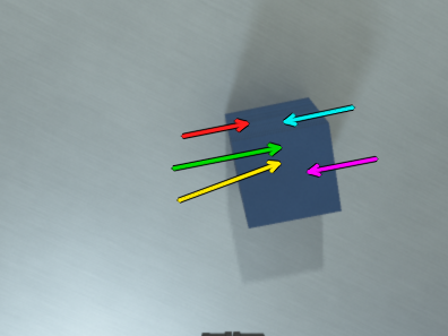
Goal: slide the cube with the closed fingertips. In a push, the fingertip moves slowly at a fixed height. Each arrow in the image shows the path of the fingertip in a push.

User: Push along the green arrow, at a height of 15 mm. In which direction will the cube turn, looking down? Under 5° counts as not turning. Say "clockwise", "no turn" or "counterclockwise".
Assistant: clockwise
